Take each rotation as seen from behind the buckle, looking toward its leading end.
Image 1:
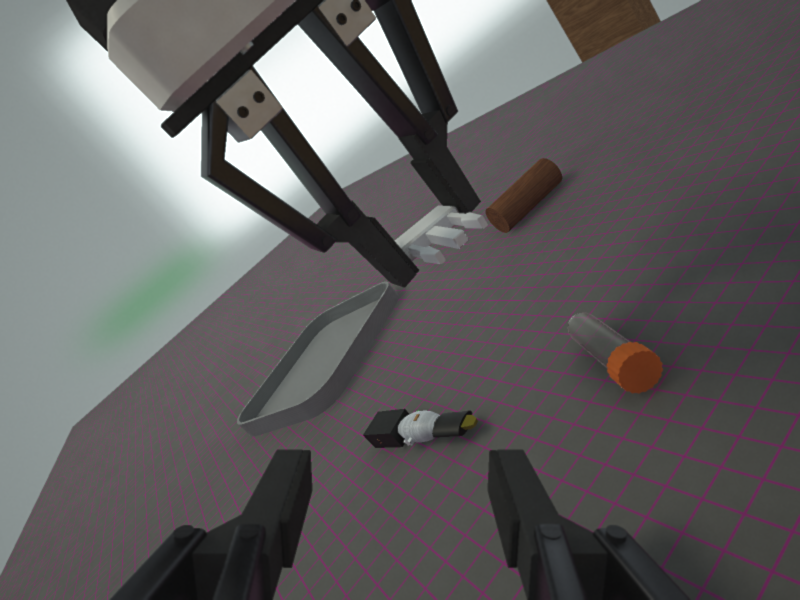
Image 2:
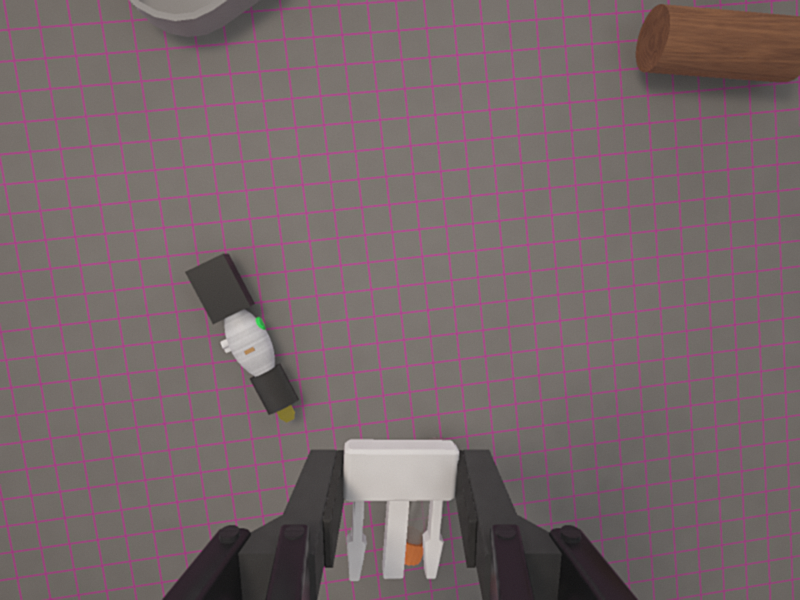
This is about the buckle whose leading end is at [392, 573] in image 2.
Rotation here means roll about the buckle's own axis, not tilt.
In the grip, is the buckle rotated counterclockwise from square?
yes
